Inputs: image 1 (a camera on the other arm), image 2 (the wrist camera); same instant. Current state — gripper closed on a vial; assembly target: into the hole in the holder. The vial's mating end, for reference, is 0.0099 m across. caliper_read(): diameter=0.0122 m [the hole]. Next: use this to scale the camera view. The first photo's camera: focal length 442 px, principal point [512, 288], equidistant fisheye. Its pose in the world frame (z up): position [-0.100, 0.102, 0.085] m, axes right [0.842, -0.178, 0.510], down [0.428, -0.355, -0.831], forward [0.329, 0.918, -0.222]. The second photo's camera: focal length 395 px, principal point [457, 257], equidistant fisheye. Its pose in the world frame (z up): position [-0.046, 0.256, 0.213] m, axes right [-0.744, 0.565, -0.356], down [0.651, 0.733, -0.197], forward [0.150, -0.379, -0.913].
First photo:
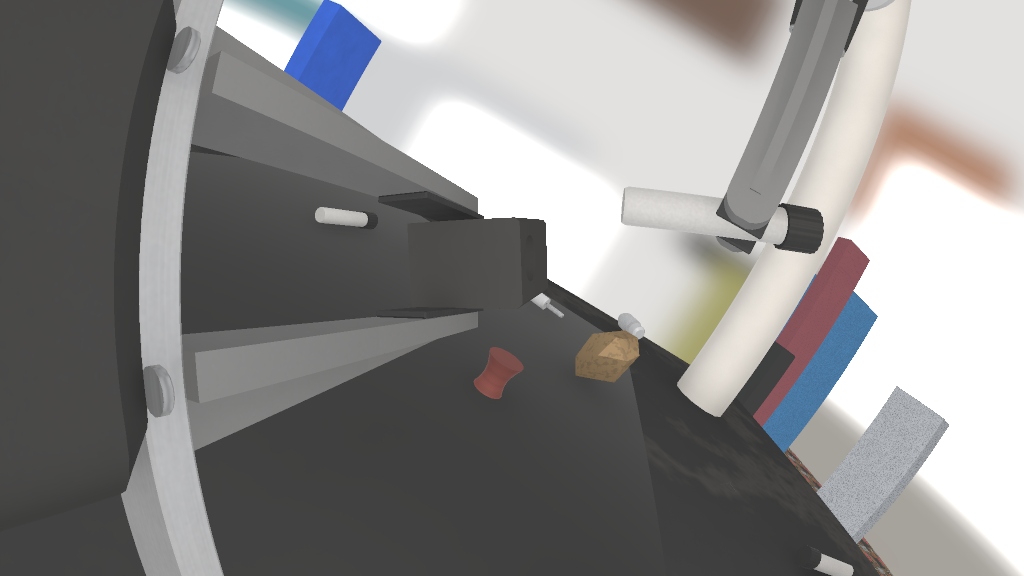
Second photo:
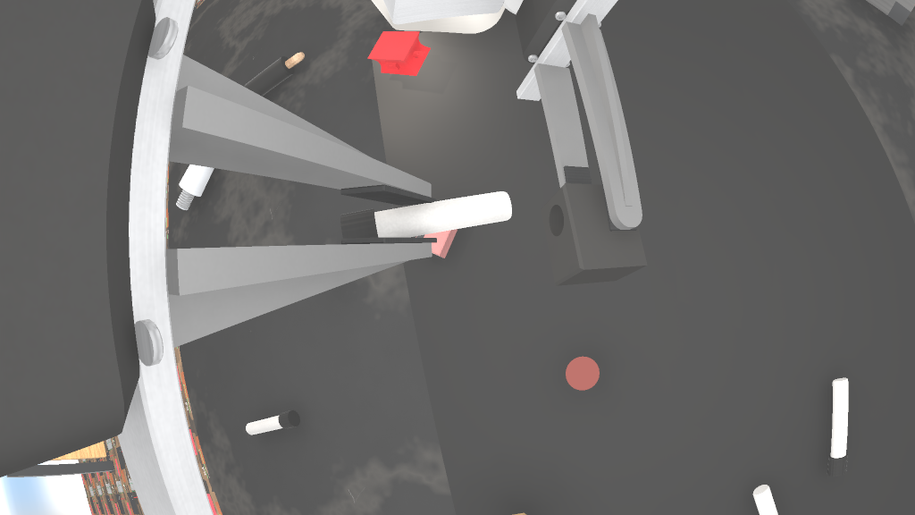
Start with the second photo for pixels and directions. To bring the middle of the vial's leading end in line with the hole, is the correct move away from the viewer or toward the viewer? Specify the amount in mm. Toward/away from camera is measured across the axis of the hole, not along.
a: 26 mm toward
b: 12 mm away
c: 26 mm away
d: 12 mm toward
b
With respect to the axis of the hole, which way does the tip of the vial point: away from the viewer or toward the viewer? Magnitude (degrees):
toward, 4°
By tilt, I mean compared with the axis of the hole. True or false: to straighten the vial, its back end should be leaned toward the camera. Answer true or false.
true
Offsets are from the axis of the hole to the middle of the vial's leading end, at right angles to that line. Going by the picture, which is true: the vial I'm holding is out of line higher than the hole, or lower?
higher
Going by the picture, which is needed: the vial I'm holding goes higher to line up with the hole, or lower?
lower
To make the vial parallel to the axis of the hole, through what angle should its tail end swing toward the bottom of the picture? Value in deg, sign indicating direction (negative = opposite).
-8
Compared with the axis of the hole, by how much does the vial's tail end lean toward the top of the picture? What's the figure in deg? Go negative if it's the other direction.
-8
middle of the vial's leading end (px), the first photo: [623, 205]
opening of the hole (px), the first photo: [530, 258]
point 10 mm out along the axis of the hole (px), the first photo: [567, 257]
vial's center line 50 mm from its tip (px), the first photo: [801, 229]
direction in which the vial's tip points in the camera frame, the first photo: [-0.98, -0.10, 0.16]
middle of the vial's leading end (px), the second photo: [507, 205]
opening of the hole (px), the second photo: [556, 220]
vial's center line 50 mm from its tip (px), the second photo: [356, 231]
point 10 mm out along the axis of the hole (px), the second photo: [532, 220]
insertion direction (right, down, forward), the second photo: [0.97, -0.04, 0.23]
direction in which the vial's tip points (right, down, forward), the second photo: [0.97, -0.18, 0.15]
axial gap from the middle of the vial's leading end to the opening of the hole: 25 mm
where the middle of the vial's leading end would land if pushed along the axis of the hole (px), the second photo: [571, 205]
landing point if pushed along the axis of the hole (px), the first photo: [528, 208]
